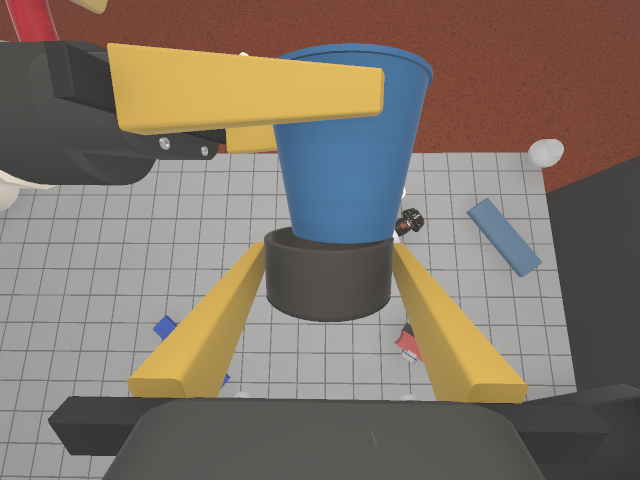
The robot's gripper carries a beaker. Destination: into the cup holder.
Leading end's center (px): [342, 231]
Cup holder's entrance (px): [328, 234]
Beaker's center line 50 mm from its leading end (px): [344, 127]
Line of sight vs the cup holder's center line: 78°
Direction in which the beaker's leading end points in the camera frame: [0.00, 0.98, 0.20]
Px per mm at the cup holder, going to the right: 1.9
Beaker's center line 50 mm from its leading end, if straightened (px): [344, 127]
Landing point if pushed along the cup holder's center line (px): [342, 235]

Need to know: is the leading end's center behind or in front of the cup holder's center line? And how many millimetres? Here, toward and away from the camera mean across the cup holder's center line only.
Unclear from this view: somewhere between 10 mm in front and 1 mm behind. I'd look again from closer, or from another side.

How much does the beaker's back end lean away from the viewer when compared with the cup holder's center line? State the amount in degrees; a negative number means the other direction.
0
